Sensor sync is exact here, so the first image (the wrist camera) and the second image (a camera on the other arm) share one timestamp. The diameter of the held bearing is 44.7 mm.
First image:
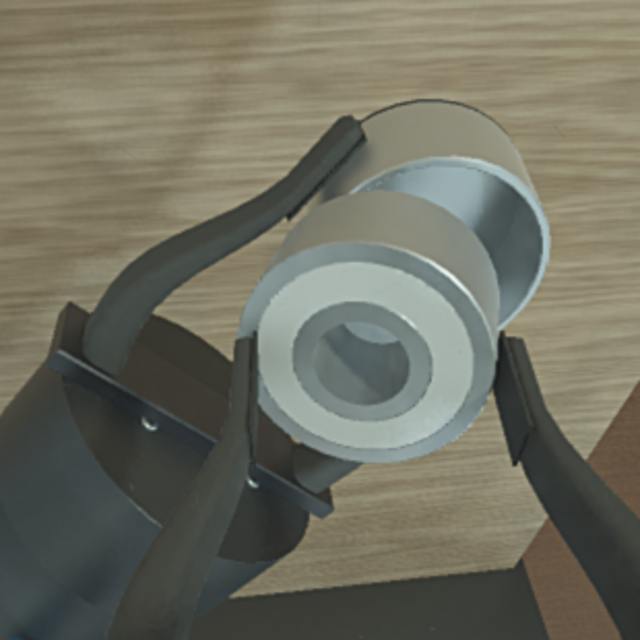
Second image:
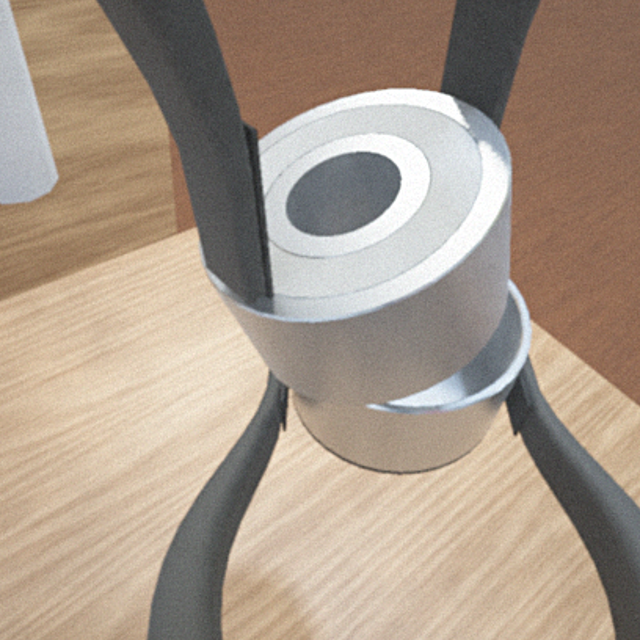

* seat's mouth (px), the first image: (427, 272)
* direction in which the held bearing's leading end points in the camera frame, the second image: [0.28, 0.45, 0.85]
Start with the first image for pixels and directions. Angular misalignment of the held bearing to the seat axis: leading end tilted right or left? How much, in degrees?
right, 12°
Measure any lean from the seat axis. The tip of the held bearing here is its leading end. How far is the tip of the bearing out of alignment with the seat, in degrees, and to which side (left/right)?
12 degrees, right
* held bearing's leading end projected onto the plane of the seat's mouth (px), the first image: (374, 270)
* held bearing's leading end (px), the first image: (379, 305)
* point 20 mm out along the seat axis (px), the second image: (424, 225)
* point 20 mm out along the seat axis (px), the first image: (441, 336)
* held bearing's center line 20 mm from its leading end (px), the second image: (344, 199)
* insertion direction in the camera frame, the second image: [-0.01, 0.53, 0.85]
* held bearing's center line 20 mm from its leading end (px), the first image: (361, 361)
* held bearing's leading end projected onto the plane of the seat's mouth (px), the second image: (368, 337)
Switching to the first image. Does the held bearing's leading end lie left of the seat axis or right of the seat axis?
left
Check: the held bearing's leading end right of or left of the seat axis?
left
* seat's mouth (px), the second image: (407, 311)
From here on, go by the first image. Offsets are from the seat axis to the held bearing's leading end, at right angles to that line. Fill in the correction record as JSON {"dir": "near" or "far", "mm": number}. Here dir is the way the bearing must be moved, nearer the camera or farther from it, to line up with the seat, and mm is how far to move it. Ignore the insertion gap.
{"dir": "far", "mm": 3.2}
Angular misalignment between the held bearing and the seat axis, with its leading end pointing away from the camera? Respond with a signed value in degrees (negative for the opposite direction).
+12
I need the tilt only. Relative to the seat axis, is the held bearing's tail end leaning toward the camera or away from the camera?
toward
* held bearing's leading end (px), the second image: (373, 294)
